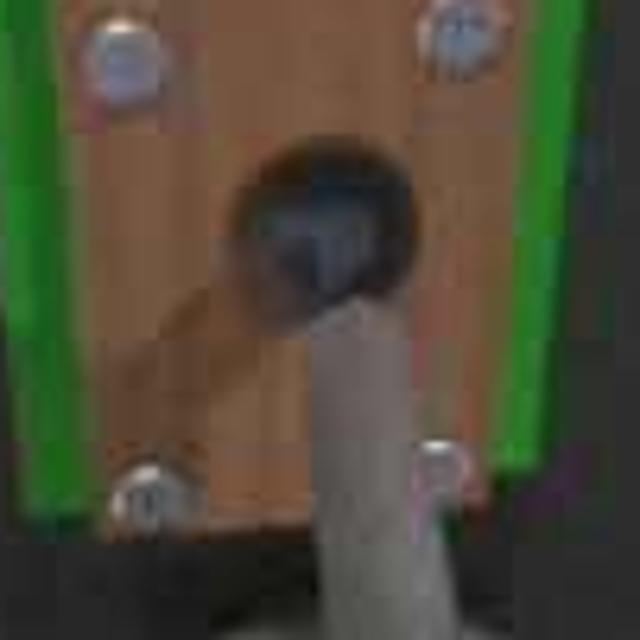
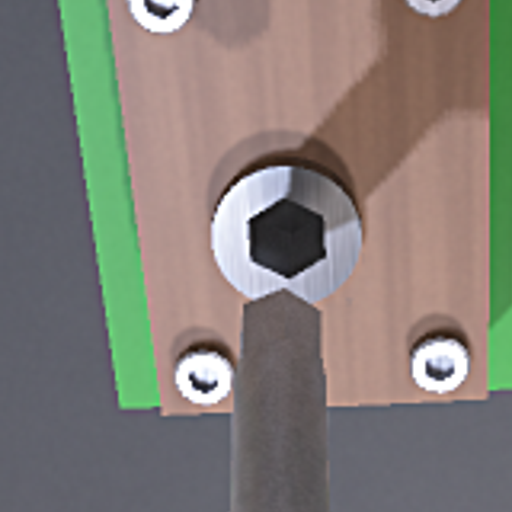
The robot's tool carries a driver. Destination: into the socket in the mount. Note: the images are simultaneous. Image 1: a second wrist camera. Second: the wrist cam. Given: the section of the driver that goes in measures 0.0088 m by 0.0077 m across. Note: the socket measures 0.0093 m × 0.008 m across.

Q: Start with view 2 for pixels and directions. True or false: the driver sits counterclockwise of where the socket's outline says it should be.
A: False.
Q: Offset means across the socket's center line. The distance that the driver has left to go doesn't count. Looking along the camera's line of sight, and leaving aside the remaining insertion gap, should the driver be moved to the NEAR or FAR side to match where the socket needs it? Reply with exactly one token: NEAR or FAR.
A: NEAR
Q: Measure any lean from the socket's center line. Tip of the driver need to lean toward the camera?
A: No
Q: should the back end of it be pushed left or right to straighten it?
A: left
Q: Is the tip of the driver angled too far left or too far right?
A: Too far left
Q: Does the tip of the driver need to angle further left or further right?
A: Further right
